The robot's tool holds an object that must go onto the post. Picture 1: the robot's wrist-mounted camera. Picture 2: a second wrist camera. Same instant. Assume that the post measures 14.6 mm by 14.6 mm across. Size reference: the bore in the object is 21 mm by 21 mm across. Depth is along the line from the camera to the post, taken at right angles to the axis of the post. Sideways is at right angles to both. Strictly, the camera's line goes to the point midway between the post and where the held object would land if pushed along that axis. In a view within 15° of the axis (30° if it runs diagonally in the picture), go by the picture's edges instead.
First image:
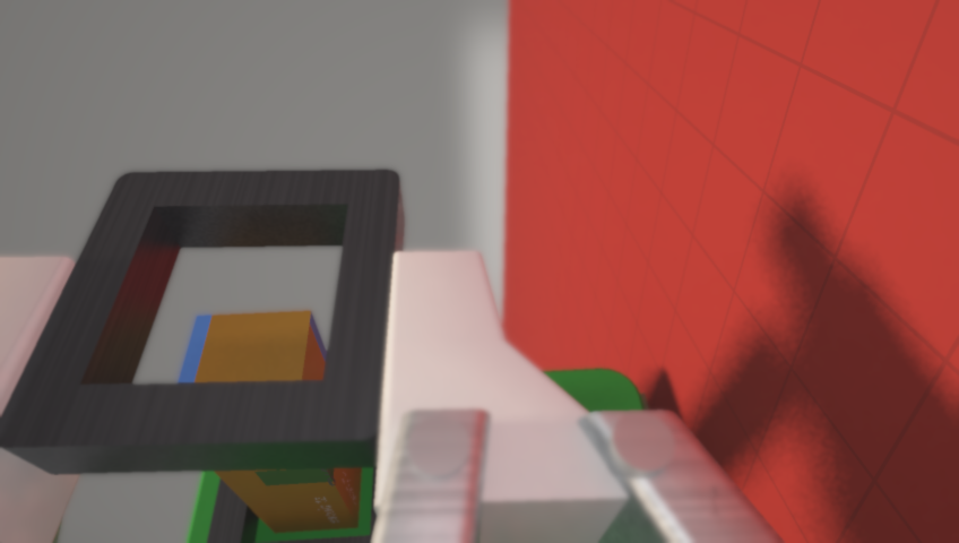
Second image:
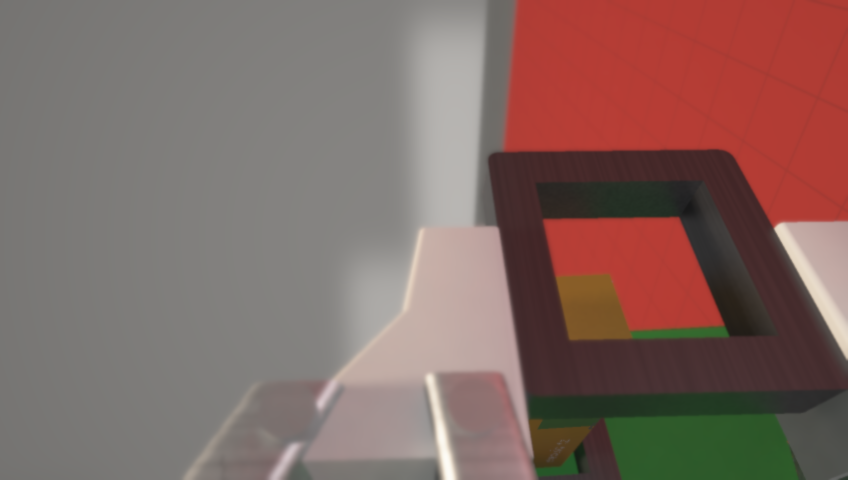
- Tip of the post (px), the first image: (243, 362)
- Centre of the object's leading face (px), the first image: (252, 322)
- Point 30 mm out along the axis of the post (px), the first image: (130, 178)
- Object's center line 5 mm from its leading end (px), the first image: (237, 297)
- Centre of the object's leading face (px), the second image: (622, 285)
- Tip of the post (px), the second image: (573, 320)
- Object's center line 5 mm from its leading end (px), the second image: (636, 262)
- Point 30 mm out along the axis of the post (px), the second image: (653, 157)
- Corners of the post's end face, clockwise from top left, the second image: (511, 278), (609, 273), (642, 367), (531, 373)
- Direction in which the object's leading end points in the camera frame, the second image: [-0.01, 0.60, 0.80]
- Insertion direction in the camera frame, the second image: [-0.01, 0.62, 0.78]
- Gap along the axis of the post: 9 mm
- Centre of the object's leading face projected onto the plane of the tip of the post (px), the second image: (601, 322)
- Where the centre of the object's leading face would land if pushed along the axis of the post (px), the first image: (274, 364)
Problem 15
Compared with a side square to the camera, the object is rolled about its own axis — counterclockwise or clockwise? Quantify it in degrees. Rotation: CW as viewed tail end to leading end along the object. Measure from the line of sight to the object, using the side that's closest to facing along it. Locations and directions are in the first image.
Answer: 35° clockwise
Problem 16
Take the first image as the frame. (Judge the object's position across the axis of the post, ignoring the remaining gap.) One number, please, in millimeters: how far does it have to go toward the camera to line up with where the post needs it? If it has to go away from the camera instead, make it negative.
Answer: -2 mm
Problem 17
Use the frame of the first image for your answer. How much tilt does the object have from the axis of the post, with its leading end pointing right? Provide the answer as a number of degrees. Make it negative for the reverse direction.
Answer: 1
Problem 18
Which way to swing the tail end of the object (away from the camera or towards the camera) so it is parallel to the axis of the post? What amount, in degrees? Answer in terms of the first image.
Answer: 1° away
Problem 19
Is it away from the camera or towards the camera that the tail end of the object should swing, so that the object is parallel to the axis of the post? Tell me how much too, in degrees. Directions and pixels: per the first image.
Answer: 1° away
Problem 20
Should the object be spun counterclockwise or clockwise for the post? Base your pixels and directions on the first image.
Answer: Counterclockwise
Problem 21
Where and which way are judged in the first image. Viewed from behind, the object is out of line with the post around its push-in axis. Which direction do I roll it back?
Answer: Counterclockwise
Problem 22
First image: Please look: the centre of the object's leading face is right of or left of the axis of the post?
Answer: Right
